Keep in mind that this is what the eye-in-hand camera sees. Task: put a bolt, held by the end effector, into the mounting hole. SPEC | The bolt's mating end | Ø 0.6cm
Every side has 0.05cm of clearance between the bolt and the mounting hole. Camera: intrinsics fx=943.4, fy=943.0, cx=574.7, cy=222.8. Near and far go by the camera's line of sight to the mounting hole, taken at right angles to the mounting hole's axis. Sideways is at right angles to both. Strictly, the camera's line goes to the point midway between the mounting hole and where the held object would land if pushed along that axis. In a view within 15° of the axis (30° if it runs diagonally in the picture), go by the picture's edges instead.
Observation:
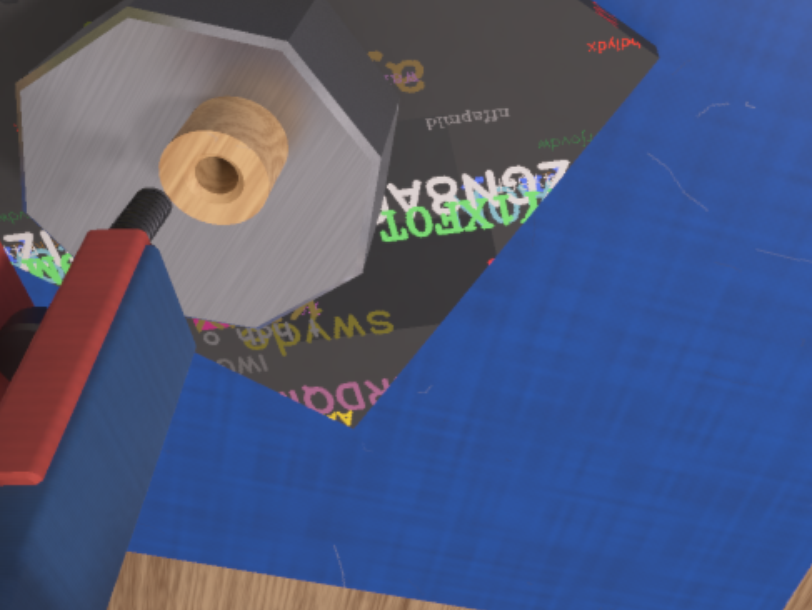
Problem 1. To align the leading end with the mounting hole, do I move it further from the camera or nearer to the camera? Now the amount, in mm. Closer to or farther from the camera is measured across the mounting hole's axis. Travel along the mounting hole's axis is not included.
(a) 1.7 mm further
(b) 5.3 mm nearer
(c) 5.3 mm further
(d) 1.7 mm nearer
b

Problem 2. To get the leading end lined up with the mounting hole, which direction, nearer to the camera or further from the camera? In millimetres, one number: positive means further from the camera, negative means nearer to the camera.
-5.3
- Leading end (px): (154, 202)
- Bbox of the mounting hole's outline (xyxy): [192, 160, 236, 197]
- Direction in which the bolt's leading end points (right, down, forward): [-0.02, -0.52, 0.85]
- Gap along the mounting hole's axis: 6.4 mm
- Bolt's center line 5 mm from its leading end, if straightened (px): (142, 218)
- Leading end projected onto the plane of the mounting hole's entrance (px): (167, 183)
